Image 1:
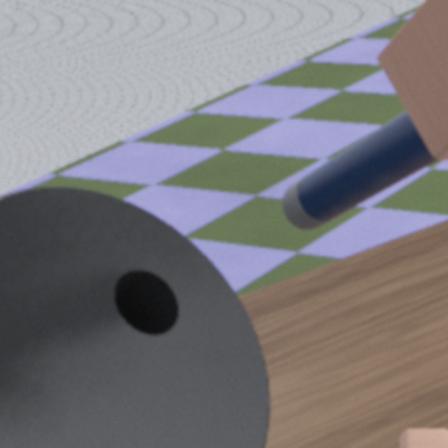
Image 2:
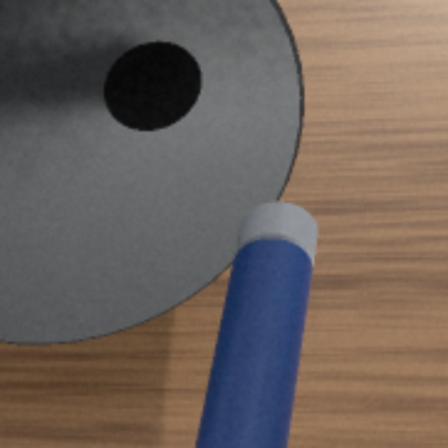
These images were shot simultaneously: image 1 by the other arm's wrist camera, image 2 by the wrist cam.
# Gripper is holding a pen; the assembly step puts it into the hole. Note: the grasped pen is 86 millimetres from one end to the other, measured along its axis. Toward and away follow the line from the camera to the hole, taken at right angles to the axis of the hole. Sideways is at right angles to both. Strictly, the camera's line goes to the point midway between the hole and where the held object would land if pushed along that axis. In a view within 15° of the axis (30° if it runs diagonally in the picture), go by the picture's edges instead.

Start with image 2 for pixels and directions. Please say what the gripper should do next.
Swing the pen's tail end 21° to the right, pivoting on its leading end. Move the pen 4.7 mm to the left and 7.5 mm nearer to the camera. Then slide it straight in.
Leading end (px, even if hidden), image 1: (303, 206)
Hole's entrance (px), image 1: (146, 302)
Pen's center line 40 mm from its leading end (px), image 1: (398, 149)
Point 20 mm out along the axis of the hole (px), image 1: (197, 254)
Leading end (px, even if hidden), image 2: (279, 226)
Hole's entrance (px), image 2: (152, 86)
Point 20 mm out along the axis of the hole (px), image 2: (179, 134)
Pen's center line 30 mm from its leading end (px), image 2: (251, 383)
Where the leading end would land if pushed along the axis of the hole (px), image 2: (205, 109)
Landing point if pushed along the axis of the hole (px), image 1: (187, 311)

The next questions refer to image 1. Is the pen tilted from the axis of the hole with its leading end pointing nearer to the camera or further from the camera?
Further

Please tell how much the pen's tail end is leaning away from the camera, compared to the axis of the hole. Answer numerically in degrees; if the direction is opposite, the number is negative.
-21

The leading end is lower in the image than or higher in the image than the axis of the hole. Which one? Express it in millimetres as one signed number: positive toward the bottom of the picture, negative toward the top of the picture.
6.7

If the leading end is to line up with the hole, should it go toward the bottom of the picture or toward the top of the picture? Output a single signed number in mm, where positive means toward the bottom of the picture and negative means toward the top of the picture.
-6.7
